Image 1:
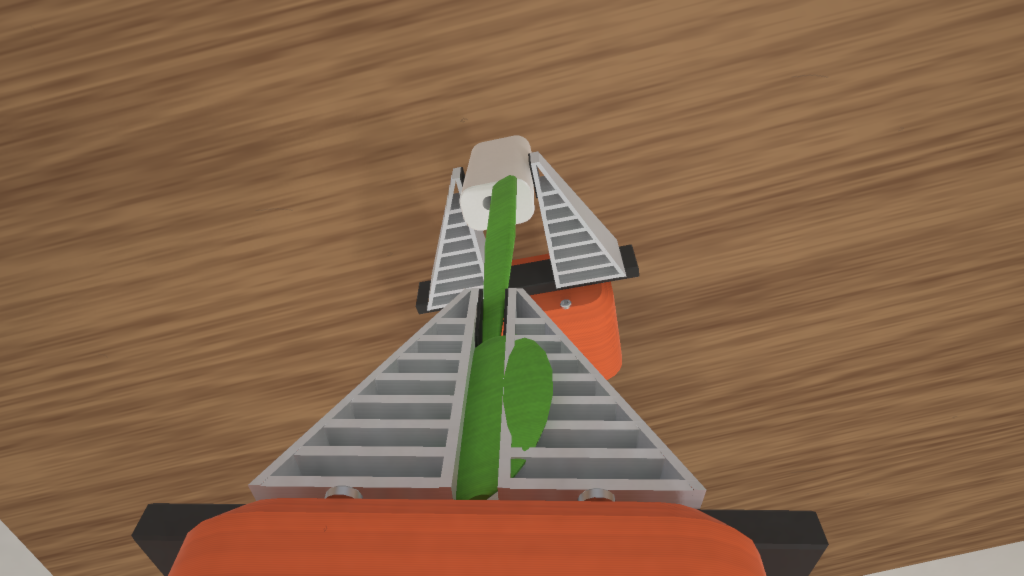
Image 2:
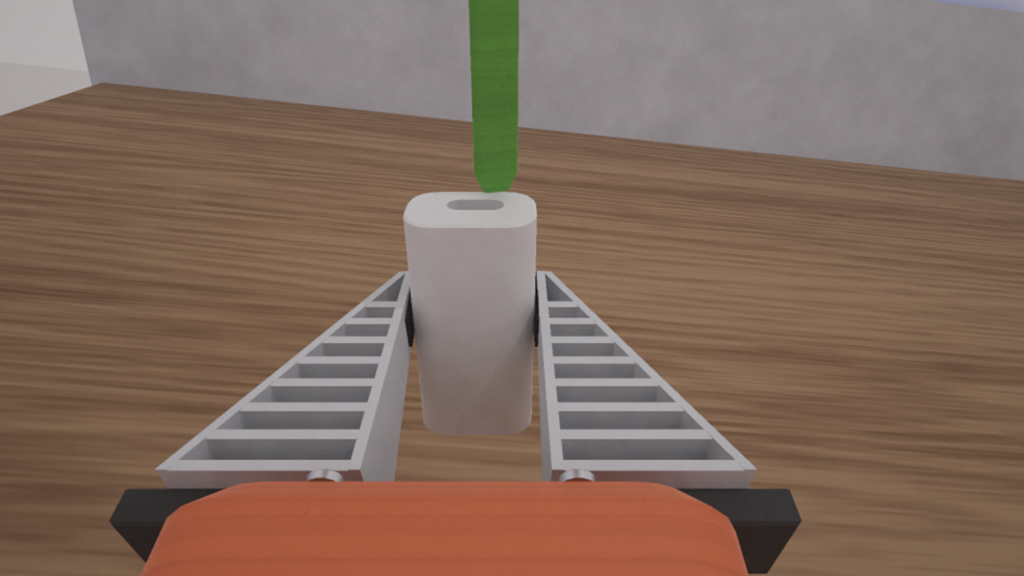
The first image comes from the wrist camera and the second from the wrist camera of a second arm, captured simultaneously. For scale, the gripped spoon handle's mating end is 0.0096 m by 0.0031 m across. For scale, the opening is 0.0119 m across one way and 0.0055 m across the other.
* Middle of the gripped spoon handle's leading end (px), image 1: (505, 180)
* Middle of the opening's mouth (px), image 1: (498, 201)
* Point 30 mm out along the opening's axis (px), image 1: (494, 237)
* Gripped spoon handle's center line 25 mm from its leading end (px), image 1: (502, 207)
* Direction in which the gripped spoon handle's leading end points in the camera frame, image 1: [0.02, -0.51, 0.86]
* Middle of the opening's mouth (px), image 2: (475, 204)
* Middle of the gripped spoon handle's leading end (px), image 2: (496, 190)
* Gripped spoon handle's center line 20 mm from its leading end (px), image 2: (495, 95)
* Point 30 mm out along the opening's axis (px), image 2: (470, 49)
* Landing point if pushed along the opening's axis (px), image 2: (496, 191)
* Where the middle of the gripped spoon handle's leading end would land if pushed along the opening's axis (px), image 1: (505, 180)

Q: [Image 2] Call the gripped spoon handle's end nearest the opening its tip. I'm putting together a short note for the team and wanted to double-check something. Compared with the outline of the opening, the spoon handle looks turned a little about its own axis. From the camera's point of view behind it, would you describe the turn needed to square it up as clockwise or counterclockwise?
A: Clockwise

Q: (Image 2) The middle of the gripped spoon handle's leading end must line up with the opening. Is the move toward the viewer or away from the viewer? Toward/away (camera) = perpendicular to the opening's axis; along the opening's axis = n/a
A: Toward

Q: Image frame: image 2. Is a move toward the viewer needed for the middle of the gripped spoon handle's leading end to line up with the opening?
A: Yes

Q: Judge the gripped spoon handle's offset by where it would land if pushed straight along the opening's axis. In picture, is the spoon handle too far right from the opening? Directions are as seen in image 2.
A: Yes

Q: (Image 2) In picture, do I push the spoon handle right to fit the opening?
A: No

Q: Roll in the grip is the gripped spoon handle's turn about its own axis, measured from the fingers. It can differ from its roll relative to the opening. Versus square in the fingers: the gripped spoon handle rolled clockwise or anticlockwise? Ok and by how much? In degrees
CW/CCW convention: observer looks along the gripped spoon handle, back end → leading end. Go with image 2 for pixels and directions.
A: Anticlockwise, 29°

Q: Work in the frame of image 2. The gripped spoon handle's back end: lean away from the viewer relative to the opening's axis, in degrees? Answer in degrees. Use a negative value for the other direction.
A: 0

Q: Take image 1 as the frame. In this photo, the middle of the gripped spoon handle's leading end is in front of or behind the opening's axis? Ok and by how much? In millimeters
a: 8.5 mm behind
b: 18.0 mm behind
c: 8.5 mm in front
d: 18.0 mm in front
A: c

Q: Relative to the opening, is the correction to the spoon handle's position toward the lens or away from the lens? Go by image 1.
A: Away from the lens
